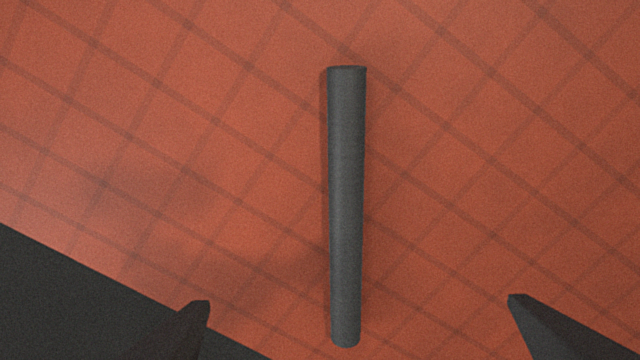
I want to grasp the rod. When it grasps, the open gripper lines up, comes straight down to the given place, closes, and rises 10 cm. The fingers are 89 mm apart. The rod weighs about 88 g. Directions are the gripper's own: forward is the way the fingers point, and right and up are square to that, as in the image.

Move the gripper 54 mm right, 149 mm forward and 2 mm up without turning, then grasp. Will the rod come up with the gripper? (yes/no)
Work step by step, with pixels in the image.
Open fingertips: (351, 145) and (488, 142)
Their height above the table: 12 mm
Way in: a finger hits the rod at (347, 154).
Answer: no
